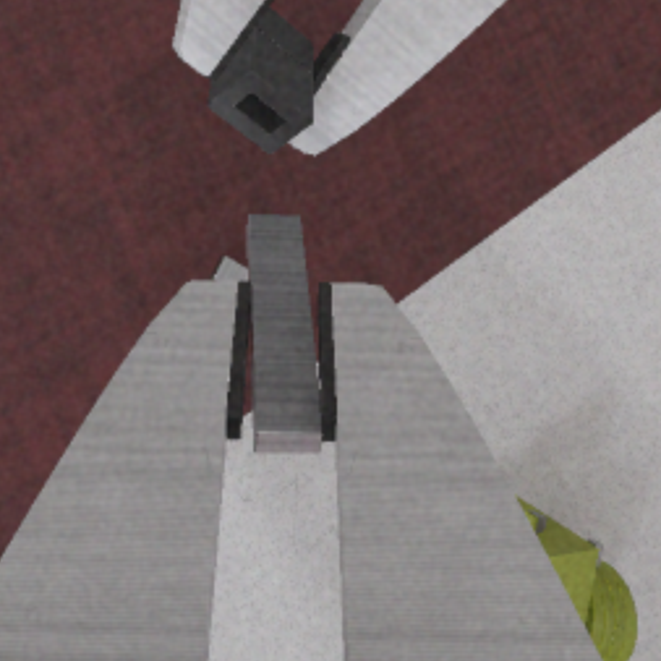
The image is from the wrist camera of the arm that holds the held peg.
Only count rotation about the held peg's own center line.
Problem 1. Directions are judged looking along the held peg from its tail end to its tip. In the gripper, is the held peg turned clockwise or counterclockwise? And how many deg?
5.5 degrees clockwise

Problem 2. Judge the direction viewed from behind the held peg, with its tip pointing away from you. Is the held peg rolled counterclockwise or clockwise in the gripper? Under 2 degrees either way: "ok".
clockwise
